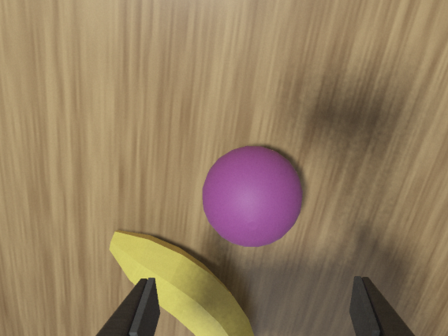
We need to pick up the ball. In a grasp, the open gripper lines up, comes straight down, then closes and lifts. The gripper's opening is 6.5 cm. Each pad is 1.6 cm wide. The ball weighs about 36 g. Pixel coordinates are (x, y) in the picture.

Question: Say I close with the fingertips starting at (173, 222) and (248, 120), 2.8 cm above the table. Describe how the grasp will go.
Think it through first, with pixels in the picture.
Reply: Way in: clear.
The fingers overlap it by 1.4 cm from their tips.
They meet a corner or a slope.
That's too steep for friction to hold.
Answer: It slips out as the fingers close.
